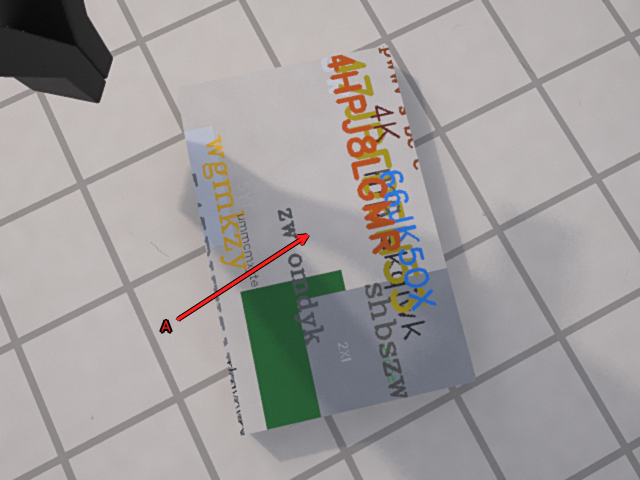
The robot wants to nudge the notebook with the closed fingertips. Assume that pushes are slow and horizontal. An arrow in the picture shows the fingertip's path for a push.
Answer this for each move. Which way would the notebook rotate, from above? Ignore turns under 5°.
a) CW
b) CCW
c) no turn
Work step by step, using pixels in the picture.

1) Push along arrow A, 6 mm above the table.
Center of mass: (319, 230)
Path: (178, 319) to (306, 235)
Looking along the push, its line passes 1 mm left of the center of mass.
That leaves almost no lever to turn it.
Answer: c
